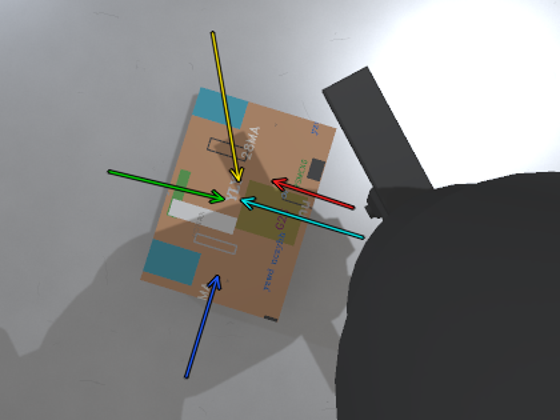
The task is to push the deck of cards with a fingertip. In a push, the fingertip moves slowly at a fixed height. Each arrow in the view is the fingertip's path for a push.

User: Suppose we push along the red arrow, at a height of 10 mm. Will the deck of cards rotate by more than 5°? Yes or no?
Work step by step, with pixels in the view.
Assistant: The push goes from (352, 207) to (274, 181).
In the view, it goes mostly left.
The center of mass is at (241, 201).
The push's line passes above the center of mass.
Pushing left, above the center of mass, turns it counterclockwise.
Answer: Yes
